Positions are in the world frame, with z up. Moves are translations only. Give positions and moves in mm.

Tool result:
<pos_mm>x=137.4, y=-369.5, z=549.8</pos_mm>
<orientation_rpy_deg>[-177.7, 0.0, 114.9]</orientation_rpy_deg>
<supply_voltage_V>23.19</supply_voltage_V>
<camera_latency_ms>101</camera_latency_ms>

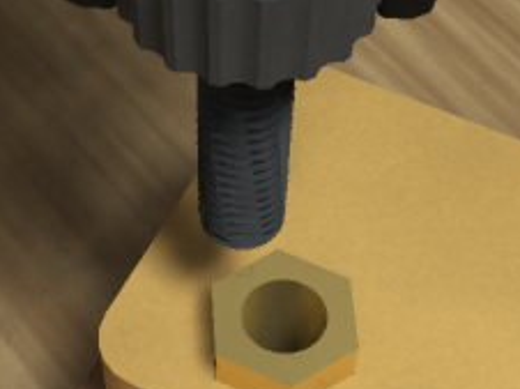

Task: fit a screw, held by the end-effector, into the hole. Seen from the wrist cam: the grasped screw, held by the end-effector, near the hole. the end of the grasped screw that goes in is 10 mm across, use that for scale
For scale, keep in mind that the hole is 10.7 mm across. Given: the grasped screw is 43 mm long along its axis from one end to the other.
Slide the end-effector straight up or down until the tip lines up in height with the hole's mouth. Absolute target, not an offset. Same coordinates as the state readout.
x=137.4, y=-369.5, z=536.7

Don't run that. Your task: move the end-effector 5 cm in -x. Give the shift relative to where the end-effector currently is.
x=-50.0, y=0.0, z=0.0
